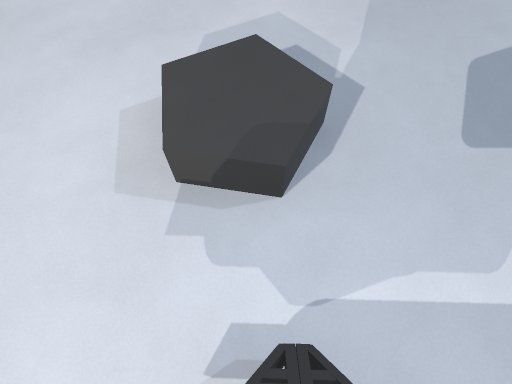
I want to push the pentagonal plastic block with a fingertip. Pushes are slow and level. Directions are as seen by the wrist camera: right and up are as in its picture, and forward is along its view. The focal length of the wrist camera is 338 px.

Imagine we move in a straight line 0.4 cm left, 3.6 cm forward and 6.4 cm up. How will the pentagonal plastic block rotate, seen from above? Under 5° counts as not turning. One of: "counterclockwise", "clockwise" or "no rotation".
counterclockwise
